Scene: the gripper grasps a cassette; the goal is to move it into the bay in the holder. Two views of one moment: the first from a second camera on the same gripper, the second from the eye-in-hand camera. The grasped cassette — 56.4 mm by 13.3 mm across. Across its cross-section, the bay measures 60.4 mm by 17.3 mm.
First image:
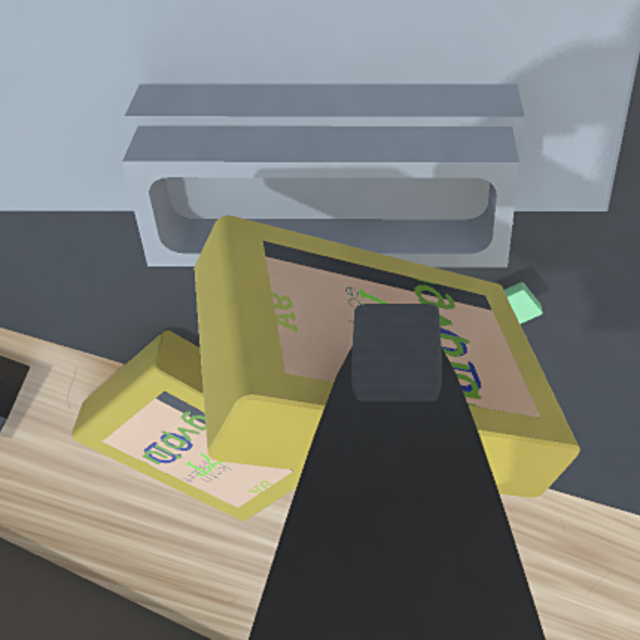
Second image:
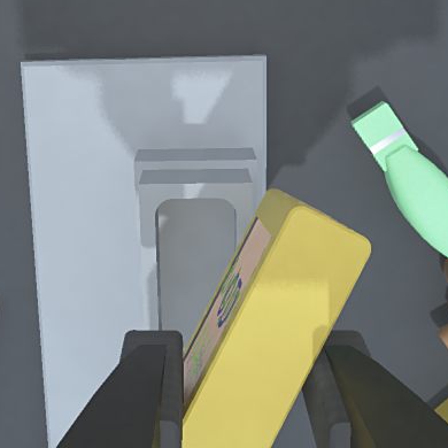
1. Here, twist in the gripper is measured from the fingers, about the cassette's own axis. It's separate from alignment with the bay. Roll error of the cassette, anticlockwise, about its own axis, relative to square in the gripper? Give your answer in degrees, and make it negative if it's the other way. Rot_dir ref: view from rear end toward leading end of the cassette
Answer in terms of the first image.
-28.2

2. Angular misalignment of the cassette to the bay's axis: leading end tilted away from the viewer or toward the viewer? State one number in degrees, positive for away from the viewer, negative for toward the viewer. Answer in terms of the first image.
1.4

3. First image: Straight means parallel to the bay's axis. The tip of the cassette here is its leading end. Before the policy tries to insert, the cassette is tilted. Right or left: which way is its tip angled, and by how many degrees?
Left, 13.1 degrees

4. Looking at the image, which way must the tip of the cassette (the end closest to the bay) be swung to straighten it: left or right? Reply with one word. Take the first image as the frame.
right

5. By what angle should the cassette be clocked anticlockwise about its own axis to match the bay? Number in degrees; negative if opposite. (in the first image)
28.2

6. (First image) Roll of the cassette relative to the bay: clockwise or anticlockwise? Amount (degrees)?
28.2 degrees clockwise

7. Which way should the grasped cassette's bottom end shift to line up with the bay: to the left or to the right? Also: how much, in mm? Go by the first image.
6.9 mm left

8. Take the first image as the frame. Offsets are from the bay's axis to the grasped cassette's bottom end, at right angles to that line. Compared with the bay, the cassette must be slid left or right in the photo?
Left

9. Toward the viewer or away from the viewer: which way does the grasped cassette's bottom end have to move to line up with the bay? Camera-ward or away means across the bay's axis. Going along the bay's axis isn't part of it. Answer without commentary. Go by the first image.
toward

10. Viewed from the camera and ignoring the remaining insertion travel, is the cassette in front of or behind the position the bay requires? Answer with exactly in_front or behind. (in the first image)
behind

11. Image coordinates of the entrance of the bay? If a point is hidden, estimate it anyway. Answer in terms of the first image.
(324, 217)

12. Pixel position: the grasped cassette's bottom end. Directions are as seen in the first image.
(358, 278)

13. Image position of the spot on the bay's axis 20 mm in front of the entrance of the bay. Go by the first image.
(316, 296)

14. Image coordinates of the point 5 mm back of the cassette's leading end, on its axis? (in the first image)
(364, 298)

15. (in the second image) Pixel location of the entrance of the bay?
(197, 329)

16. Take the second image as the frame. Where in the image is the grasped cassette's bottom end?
(235, 321)

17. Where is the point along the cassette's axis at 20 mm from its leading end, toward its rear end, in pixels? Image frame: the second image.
(241, 352)

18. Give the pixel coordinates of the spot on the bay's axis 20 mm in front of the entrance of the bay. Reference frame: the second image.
(198, 383)

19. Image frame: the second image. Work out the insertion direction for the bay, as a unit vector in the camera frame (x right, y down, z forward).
[0.06, -0.20, 0.98]

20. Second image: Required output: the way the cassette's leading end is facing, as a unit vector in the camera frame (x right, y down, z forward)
[0.07, 0.03, 1.00]

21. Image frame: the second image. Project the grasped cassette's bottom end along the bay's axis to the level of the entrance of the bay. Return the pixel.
(233, 303)

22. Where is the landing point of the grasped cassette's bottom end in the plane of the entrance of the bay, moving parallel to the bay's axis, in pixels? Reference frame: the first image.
(360, 250)
